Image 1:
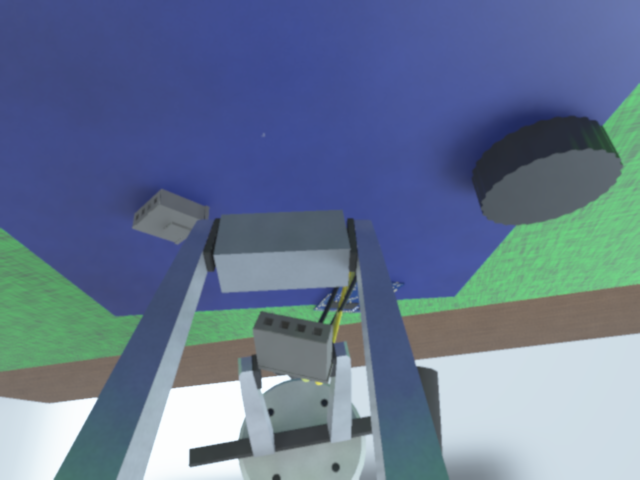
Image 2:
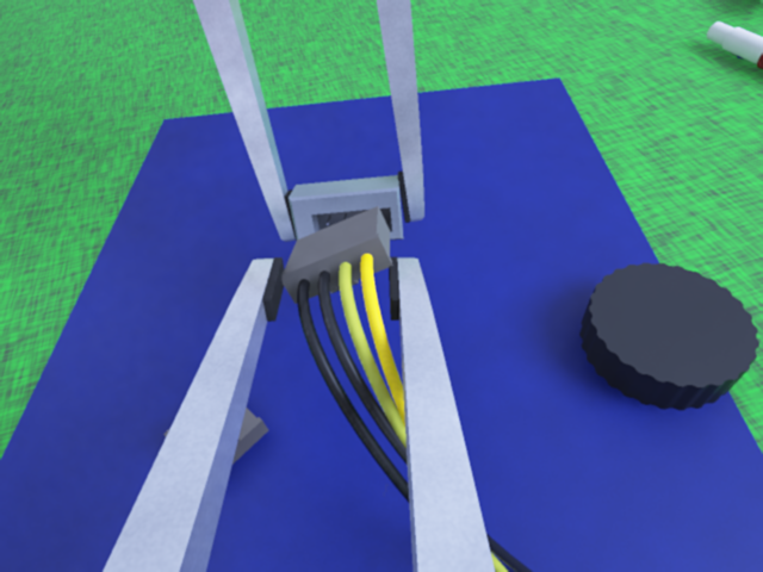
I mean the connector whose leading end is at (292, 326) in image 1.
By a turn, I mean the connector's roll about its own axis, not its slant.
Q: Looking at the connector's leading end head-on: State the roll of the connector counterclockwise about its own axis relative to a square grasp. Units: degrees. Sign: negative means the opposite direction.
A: -24

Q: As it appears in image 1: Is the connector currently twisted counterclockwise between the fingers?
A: no

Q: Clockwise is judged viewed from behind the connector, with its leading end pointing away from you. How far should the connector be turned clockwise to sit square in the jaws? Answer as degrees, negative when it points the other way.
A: 24

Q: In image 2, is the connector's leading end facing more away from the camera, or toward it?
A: away

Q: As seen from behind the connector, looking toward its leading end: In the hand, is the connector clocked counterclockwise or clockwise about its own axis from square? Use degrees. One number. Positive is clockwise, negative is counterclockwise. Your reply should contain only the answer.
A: -24
